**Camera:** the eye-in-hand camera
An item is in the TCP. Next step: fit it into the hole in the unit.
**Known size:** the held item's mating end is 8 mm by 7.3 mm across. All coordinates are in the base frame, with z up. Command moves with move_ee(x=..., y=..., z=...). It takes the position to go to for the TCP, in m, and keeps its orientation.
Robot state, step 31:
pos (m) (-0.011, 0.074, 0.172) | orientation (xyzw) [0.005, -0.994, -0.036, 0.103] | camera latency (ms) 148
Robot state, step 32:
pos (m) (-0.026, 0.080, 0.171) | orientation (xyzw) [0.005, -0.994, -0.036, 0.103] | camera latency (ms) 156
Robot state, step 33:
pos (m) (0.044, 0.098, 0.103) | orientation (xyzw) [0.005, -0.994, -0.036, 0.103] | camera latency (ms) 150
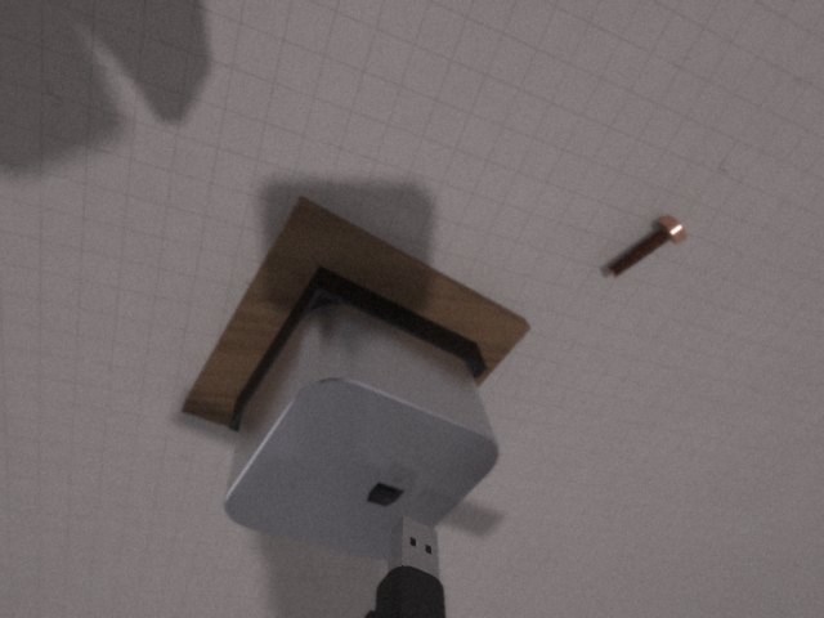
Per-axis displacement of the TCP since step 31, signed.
(0.055, 0.024, -0.069)
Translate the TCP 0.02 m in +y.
move_ee(x=0.044, y=0.118, z=0.103)
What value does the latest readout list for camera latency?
150 ms
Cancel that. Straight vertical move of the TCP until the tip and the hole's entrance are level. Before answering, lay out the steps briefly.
Now at (0.044, 0.098, 0.103)
Move by (0.000, 0.000, -0.025)
x: 0.044 + 0.000 = 0.044
y: 0.098 + 0.000 = 0.098
z: 0.103 - 0.025 = 0.078
So: move_ee(x=0.044, y=0.098, z=0.078)
